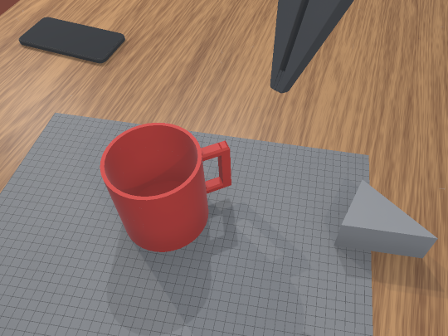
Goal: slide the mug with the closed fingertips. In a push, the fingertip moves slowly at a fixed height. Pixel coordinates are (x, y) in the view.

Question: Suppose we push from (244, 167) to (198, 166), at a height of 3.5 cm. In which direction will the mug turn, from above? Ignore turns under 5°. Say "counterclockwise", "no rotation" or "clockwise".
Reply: counterclockwise
